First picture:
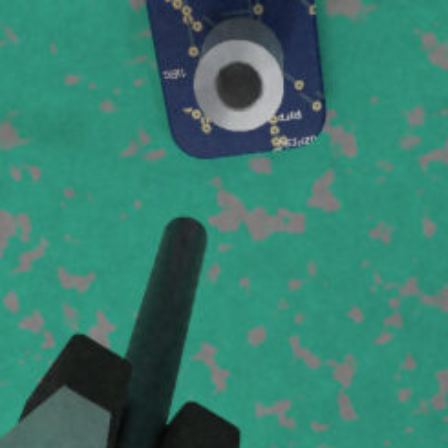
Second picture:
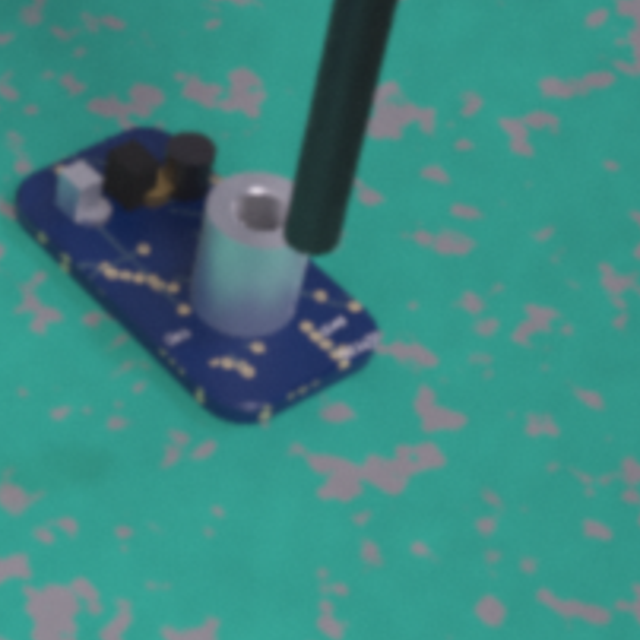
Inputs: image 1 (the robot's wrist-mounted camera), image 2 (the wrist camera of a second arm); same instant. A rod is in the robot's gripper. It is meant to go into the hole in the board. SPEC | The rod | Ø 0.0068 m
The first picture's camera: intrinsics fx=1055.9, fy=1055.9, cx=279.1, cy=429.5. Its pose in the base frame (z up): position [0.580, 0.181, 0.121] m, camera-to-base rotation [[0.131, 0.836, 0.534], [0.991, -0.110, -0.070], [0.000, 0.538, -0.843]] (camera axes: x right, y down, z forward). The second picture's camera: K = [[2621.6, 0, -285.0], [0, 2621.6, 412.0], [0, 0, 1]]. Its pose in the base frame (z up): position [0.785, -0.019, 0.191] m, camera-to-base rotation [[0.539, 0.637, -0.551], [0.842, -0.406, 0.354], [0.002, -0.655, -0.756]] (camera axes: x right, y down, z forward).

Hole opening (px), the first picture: (238, 86)
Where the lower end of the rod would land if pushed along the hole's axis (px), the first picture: (192, 200)
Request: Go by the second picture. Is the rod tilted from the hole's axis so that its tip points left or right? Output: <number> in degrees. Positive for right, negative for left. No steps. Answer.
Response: +1
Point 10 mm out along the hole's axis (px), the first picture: (236, 104)
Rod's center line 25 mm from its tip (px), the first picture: (164, 314)
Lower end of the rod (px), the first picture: (185, 237)
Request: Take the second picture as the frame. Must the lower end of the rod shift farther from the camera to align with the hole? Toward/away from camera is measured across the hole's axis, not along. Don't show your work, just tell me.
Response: Yes
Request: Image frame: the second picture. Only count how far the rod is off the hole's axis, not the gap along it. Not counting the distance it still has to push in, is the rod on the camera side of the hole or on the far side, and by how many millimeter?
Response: On the camera side, 19.0 mm.
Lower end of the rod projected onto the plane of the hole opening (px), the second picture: (289, 325)
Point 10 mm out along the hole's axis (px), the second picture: (274, 152)
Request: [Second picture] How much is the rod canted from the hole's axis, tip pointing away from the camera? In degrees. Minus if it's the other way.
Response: +2
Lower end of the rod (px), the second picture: (311, 235)
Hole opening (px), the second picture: (261, 210)
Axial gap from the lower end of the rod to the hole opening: 15.7 mm
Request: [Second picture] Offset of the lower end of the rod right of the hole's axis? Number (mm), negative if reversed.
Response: +6.5
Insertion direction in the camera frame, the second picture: [0.00, 0.65, 0.76]
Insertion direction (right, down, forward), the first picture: [0.00, -0.54, 0.84]
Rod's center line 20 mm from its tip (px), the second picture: (339, 113)
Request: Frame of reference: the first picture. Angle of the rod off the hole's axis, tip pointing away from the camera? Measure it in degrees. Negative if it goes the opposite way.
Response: -2
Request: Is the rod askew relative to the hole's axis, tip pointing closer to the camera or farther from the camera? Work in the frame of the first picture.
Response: Closer
